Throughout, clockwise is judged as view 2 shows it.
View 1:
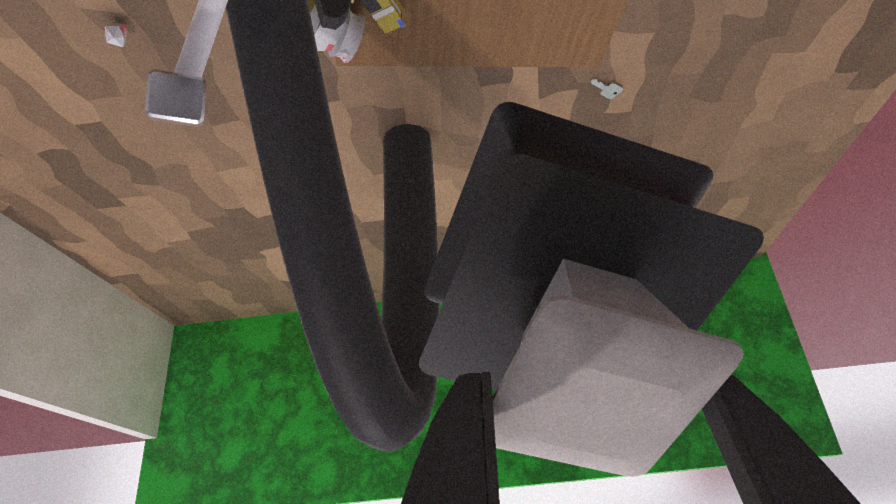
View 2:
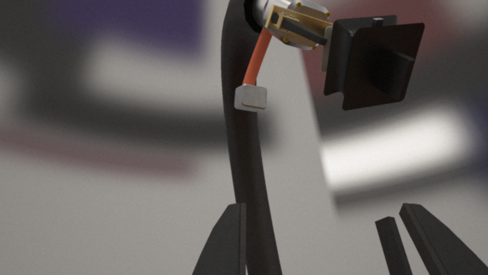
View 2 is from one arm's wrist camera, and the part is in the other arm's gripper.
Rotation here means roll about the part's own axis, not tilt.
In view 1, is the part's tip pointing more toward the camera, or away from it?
Away

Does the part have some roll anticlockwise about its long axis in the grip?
Yes
